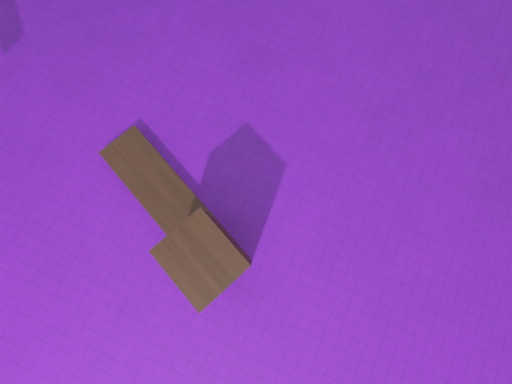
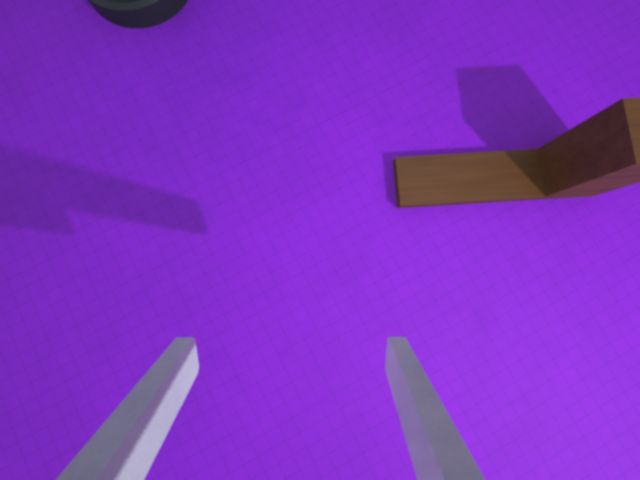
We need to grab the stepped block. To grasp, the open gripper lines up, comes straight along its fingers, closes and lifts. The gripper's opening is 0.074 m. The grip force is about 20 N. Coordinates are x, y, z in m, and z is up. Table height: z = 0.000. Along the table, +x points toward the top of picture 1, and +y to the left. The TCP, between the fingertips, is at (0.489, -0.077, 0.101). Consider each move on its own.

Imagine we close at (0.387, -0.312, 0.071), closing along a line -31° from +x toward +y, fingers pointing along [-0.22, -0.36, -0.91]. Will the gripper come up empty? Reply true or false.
true

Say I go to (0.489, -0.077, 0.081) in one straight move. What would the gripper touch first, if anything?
Nothing

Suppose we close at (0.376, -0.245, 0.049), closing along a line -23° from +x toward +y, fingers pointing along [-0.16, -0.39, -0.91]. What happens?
A finger hits the stepped block on the way in.

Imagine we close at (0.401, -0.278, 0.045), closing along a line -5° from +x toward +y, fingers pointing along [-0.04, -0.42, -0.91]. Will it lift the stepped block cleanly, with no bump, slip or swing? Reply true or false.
true

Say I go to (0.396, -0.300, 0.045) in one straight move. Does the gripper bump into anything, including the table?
Yes.
